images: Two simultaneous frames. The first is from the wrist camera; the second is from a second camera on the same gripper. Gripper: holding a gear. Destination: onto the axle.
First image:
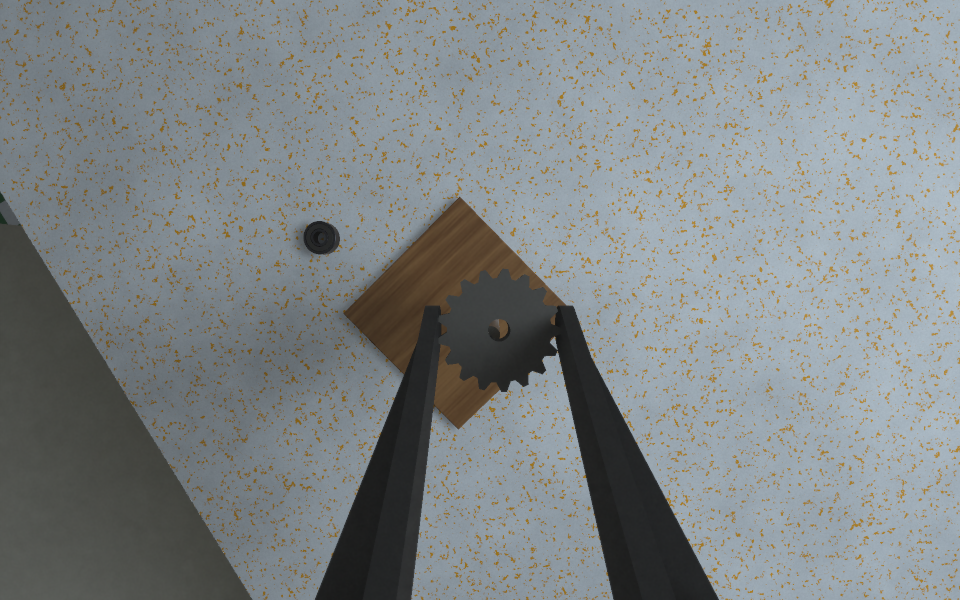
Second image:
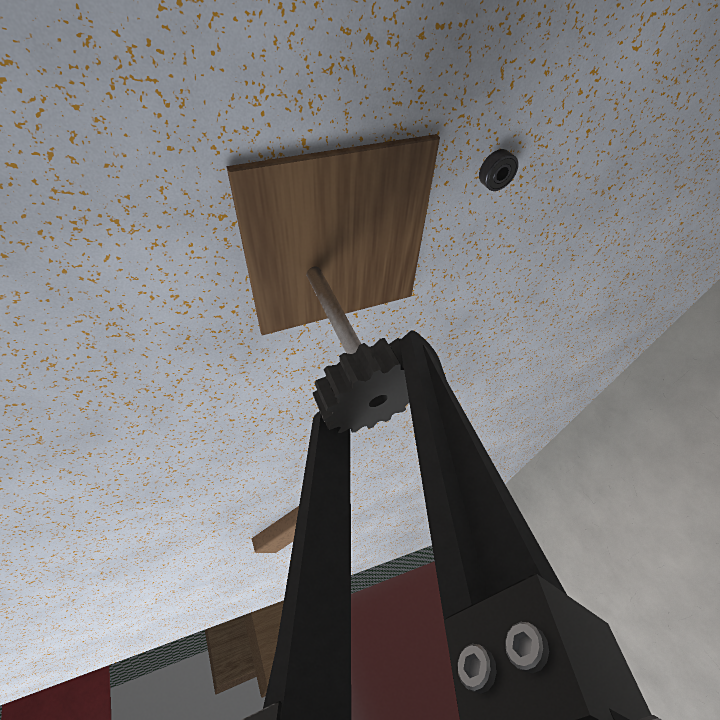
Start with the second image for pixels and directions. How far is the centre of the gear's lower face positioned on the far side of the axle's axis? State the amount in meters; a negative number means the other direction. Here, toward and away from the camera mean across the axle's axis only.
0.0037
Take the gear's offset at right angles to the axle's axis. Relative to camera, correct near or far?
Near
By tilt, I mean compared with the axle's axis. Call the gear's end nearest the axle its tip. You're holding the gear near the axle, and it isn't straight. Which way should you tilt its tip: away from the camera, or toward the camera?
away
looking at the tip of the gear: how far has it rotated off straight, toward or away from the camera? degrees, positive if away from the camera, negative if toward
-4°
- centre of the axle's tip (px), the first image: (490, 335)
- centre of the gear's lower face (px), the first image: (497, 328)
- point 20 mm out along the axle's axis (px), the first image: (490, 343)
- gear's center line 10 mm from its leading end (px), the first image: (498, 330)
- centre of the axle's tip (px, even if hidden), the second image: (362, 364)
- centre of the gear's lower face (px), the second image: (365, 375)
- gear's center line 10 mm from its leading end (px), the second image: (376, 397)
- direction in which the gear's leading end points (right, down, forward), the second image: [-0.39, -0.76, 0.51]
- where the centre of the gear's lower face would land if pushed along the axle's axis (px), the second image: (362, 370)
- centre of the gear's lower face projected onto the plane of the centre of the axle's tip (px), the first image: (497, 327)
